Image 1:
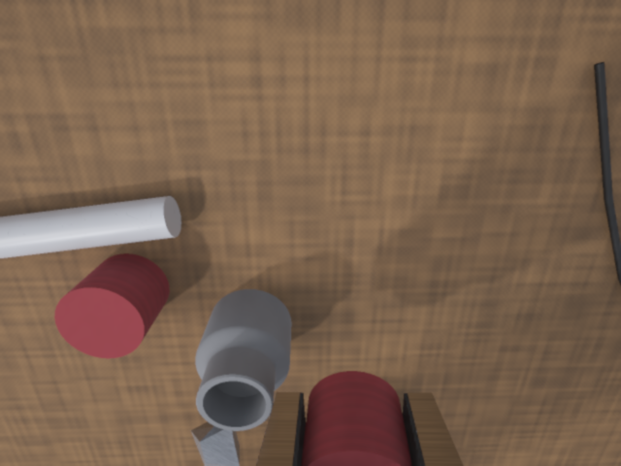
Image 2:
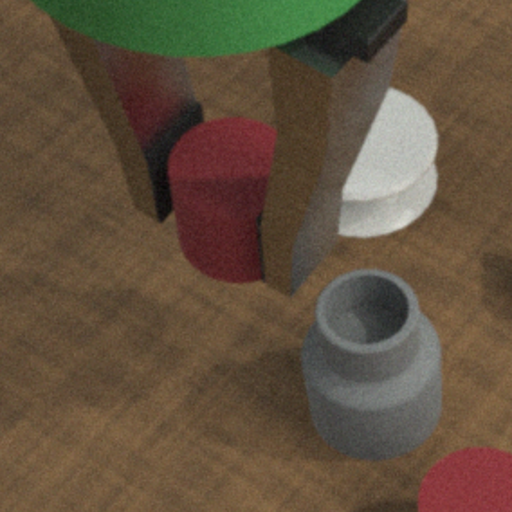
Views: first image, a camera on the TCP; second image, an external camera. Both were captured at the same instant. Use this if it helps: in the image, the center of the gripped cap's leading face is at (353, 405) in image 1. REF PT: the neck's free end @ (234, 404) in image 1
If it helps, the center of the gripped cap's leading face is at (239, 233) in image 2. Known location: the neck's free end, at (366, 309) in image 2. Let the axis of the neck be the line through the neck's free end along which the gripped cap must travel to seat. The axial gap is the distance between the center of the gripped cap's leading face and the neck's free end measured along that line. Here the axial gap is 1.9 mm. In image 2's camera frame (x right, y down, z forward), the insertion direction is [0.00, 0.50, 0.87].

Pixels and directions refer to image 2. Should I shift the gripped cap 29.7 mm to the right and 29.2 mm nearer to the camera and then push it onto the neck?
Not yet. Swing the gripped cap's rear end 5° to the left and 5° further from the camera, pivoting on its leading end. Then make that move, and slide it straight on.
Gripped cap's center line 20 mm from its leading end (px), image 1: (355, 462)
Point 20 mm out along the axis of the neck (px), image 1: (222, 461)
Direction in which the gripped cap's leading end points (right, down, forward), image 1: [0.08, -0.38, 0.92]
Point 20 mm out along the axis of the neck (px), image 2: (361, 260)
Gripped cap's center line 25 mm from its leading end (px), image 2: (234, 174)
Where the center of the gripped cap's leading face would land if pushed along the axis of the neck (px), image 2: (240, 238)
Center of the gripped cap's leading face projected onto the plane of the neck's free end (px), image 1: (352, 400)
